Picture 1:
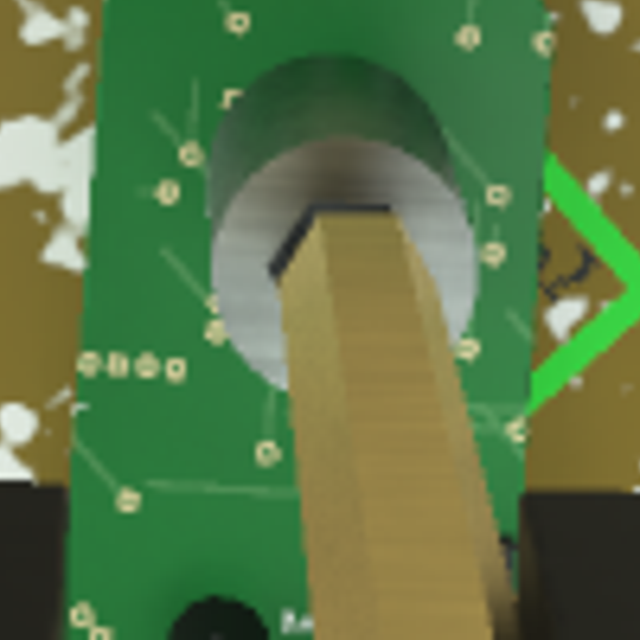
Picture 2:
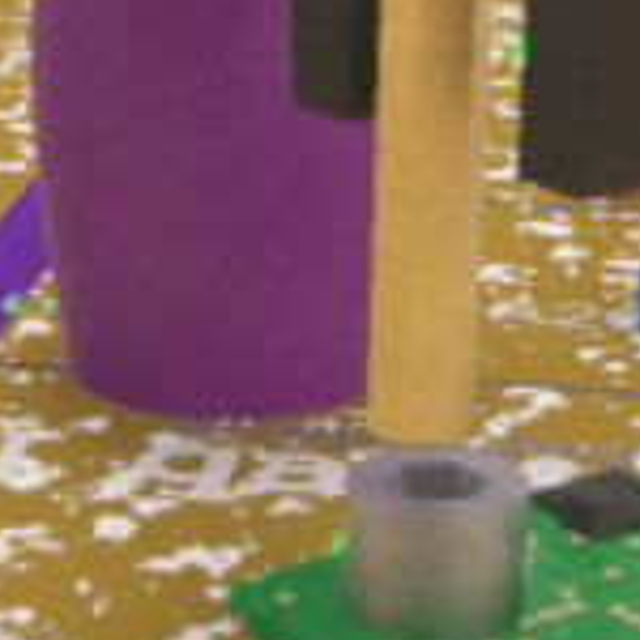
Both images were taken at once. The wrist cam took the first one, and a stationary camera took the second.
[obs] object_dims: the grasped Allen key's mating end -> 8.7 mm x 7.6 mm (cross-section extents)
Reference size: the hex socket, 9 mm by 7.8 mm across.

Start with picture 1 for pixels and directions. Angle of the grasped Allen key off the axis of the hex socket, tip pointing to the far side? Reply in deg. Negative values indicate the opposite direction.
0

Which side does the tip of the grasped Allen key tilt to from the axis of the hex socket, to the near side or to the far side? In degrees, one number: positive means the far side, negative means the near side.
0

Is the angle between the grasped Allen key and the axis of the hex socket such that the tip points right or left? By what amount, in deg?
0°

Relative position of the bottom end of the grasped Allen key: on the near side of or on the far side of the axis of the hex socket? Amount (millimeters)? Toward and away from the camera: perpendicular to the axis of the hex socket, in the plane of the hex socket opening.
near side, 2.0 mm

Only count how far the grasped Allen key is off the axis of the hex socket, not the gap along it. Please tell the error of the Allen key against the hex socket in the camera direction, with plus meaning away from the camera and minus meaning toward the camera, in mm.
-2.0 mm
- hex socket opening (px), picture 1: [345, 271]
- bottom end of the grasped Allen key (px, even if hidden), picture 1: [356, 279]
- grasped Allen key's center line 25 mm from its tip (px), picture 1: [410, 590]
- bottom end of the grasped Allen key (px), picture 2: [419, 432]
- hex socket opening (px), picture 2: [438, 480]
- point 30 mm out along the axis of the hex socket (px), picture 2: [452, 130]
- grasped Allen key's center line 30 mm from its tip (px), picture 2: [433, 77]
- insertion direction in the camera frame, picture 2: [0.00, 0.94, 0.34]
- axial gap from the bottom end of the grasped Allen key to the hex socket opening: 4.7 mm
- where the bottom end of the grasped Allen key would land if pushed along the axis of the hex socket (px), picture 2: [417, 485]
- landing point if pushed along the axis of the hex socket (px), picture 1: [349, 235]
